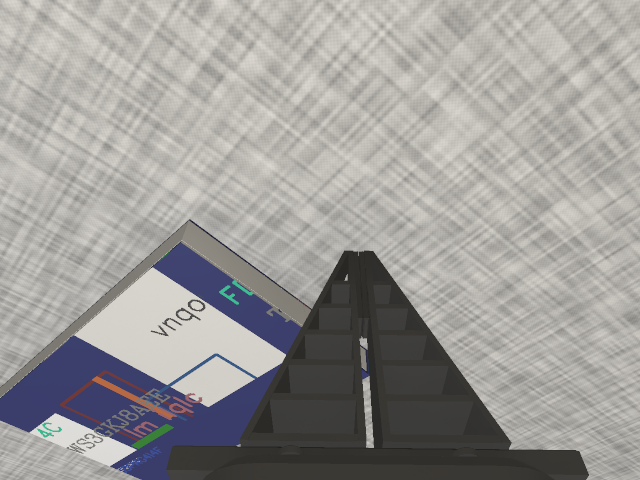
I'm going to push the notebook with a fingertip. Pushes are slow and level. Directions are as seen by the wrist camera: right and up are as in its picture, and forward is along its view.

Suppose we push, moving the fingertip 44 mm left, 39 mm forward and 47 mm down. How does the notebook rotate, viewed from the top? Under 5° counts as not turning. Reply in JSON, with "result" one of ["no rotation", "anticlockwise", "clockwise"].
{"result": "clockwise"}
